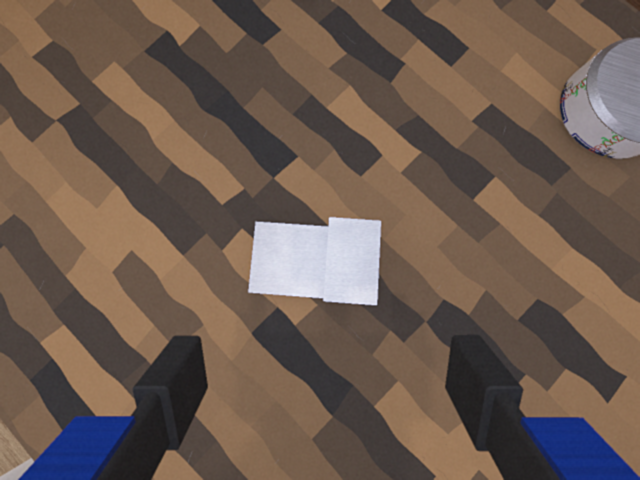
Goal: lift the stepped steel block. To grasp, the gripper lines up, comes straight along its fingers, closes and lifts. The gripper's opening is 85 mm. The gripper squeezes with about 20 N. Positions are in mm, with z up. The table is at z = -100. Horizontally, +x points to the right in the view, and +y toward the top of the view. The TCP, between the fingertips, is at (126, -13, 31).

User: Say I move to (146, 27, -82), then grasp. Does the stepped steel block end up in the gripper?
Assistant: Yes.

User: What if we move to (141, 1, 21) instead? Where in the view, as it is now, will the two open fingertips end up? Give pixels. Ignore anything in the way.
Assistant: (253, 320) and (473, 320)
